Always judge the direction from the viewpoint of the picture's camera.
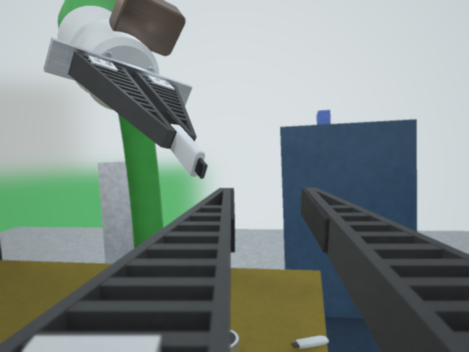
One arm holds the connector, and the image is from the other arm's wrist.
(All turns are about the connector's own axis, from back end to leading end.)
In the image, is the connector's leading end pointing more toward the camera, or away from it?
Toward
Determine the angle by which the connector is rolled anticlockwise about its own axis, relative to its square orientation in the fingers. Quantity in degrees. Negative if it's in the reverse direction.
8
